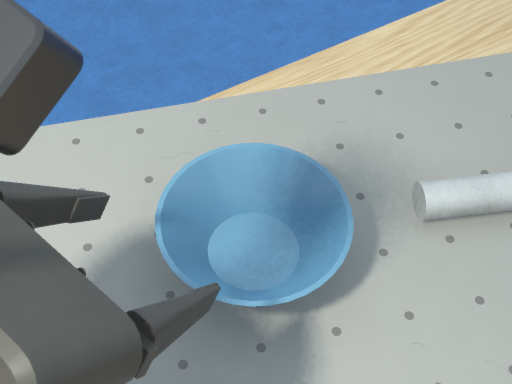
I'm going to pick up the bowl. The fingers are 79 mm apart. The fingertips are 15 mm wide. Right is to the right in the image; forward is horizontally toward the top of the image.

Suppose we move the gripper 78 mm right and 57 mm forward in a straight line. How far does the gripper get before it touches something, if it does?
All the way
